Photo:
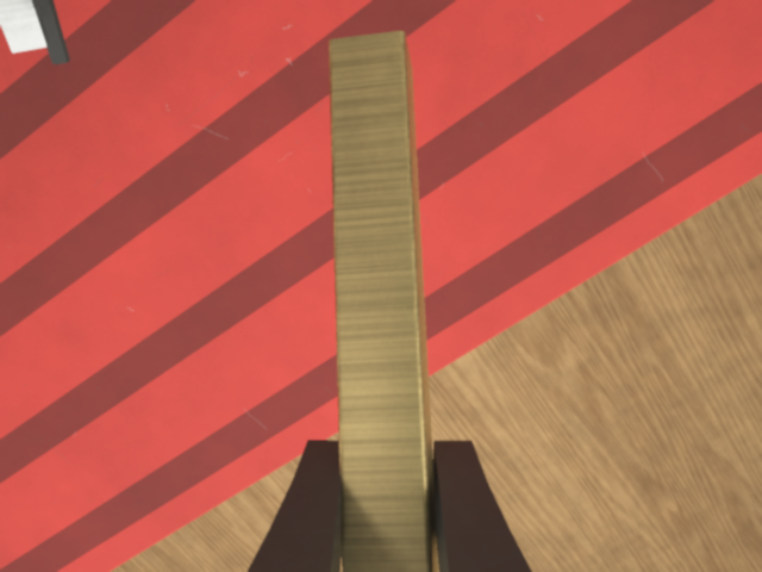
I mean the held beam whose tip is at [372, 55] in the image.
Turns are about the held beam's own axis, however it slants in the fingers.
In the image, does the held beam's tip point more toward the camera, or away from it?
away
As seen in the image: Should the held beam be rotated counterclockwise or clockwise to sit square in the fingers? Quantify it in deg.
8° clockwise
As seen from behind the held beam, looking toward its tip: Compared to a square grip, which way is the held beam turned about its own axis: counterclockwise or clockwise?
counterclockwise
